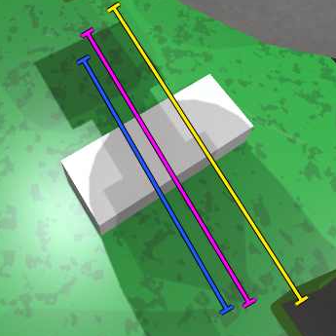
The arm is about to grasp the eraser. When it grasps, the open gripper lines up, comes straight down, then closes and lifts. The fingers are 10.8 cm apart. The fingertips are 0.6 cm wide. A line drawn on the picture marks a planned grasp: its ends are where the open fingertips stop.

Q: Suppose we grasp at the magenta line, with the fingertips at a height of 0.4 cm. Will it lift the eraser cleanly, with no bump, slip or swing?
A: Yes.
